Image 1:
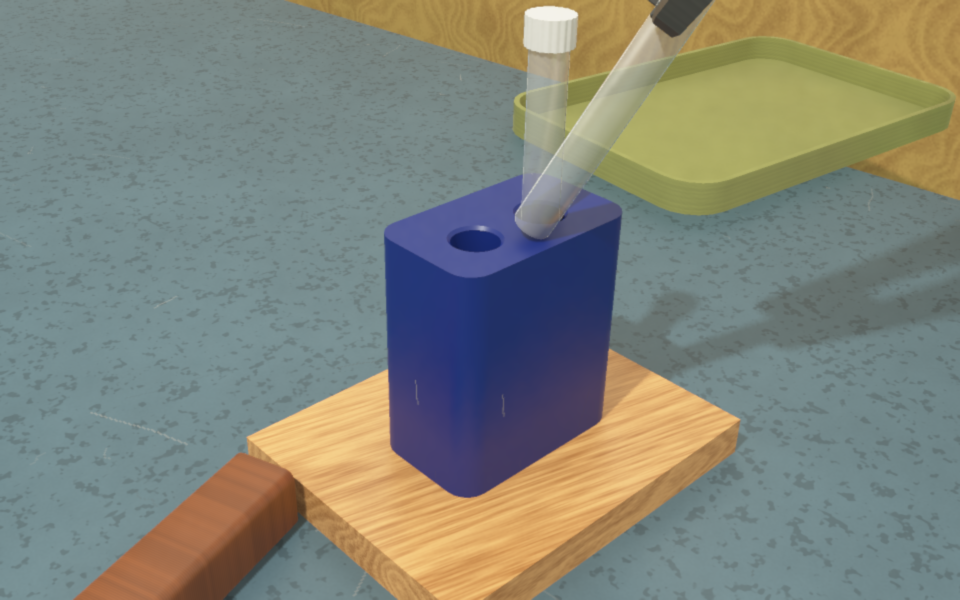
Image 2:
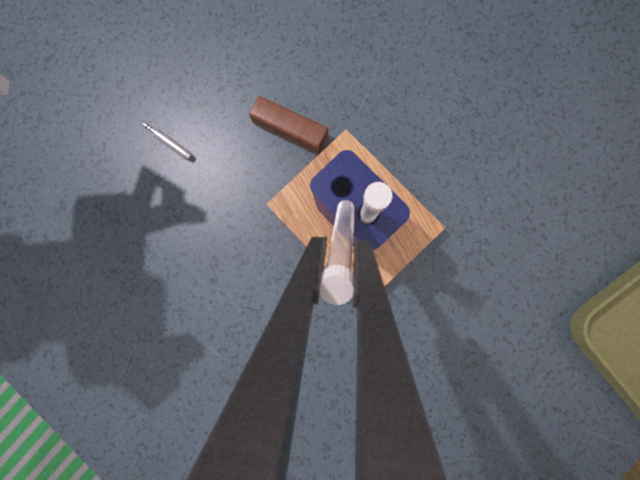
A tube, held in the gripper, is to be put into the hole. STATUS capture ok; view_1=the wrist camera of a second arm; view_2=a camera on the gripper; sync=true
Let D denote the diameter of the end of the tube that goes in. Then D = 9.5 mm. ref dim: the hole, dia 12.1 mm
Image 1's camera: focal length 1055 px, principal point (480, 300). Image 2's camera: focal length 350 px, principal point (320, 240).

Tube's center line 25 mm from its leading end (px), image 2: (344, 223)
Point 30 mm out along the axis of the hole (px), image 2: (342, 172)
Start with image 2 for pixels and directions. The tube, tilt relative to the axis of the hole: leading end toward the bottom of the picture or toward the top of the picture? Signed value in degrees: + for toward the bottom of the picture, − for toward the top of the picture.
-28.4
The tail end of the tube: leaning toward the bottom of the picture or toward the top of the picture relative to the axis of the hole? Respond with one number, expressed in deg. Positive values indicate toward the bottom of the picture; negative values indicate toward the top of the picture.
28.4
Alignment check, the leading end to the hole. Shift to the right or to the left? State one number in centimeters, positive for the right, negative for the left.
-0.22
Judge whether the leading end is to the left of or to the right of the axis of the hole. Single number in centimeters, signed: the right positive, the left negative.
0.22
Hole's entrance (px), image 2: (342, 186)
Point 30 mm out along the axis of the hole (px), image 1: (478, 117)
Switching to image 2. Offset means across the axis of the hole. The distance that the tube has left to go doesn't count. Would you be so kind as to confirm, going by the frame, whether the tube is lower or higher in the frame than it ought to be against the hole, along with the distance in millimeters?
Lower, 12.8 mm
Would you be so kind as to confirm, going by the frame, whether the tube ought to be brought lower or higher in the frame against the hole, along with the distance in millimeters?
Higher, 12.8 mm
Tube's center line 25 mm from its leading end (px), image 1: (588, 143)
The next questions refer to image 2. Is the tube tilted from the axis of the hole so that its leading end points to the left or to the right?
Right
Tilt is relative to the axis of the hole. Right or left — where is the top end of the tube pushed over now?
It is pushed over to the left.
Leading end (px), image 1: (530, 227)
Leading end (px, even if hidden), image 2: (346, 207)
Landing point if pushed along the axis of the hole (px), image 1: (530, 235)
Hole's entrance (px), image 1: (475, 238)
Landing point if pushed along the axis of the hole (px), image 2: (345, 208)
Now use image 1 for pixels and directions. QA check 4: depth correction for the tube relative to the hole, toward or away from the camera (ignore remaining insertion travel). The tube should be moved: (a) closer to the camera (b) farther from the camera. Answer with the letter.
a
